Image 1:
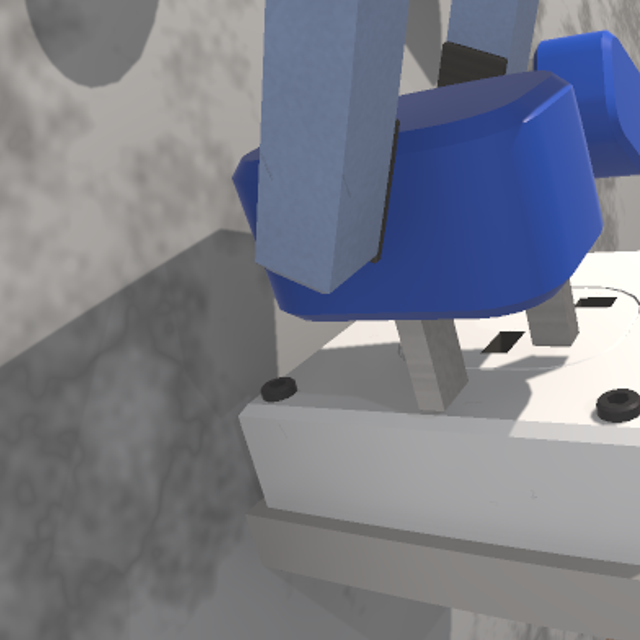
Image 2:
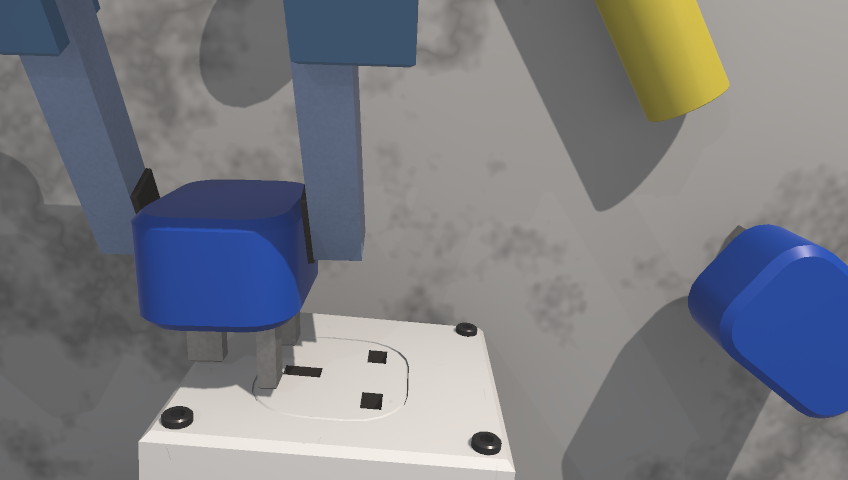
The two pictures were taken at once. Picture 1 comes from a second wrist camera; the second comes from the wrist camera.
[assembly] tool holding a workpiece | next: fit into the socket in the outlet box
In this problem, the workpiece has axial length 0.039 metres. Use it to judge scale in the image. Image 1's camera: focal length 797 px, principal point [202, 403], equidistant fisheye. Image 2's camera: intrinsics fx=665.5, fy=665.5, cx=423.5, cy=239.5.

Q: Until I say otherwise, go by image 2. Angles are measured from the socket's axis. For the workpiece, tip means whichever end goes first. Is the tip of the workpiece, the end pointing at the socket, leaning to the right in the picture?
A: Yes
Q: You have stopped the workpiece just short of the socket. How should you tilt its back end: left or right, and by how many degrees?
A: Right, 3.9°
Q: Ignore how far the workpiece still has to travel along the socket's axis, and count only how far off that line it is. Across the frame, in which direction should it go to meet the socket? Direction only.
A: right
